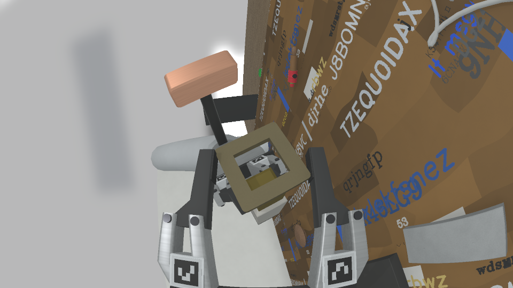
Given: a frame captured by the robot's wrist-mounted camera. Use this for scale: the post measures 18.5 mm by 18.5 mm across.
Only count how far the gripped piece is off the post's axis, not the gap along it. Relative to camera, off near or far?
Far

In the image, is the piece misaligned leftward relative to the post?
Yes

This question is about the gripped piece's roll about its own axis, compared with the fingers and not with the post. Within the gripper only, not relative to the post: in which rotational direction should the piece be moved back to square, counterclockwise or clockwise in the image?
Clockwise

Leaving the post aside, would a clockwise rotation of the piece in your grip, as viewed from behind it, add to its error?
No

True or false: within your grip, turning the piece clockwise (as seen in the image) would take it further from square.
False
